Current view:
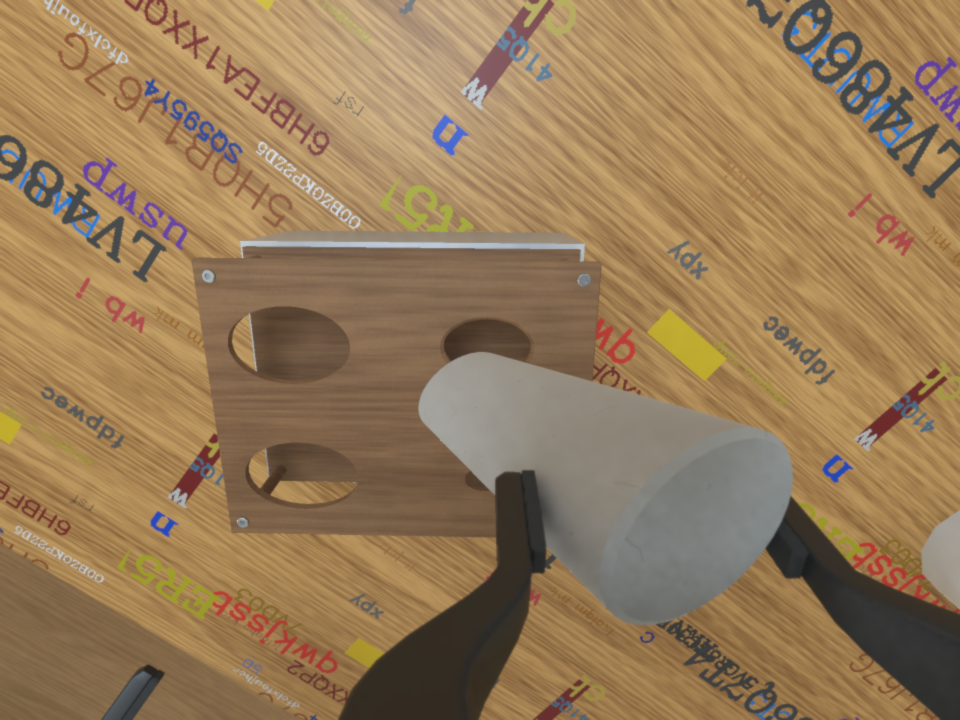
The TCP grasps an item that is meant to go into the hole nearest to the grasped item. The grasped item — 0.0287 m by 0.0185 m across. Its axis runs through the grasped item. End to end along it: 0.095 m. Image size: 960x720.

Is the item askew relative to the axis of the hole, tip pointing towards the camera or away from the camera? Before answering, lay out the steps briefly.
Tip at [463, 390]
50 mm back along its center line: [537, 432]
If it were straight, that would be at [453, 483]
The difference has a component of 45.4 px towards the camera
At about 4.64 px/mm, that's 45.4 / 4.64 = 9.8 mm
Its back end leans asin(9.8 / 50) = 11° that way, so its tip points away from the camera
Answer: away
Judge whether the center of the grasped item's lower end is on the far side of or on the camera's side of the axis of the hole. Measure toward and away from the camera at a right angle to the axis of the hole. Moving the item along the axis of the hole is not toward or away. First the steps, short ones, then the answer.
Tip at [463, 390], hole at [487, 348]
Gap along the axis ≈ 30.6 mm
Pushed straight in, it lands at [466, 358]
Its miss has a component of 10.5 px away from the camera
Scale that way ≈ 2.83 px/mm
Offset = 10.5 / 2.83 = 3.7 mm
Answer: far side
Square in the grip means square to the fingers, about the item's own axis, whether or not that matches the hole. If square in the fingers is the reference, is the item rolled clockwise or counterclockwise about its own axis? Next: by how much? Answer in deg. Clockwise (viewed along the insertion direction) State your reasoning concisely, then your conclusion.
Across its tip, its midline runs from [424, 417] to [499, 364]
Square in the fingers, that would run from [417, 392] to [506, 388]
So it's rolled about 33° counterclockwise
Answer: 33° counterclockwise
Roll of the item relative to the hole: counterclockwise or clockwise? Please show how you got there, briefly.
Across its tip, its midline runs from [424, 417] to [499, 364]
Matched to the hole, that would run from [417, 394] to [506, 387]
So it's rolled about 31° counterclockwise
Answer: counterclockwise
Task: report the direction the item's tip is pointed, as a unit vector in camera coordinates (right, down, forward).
[-0.30, -0.10, 0.95]
